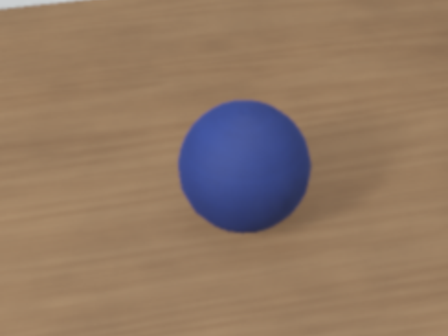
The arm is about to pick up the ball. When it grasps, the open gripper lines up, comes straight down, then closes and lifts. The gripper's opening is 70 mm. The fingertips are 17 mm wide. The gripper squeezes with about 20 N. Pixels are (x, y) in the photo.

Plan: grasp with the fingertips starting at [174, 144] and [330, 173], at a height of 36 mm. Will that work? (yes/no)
yes
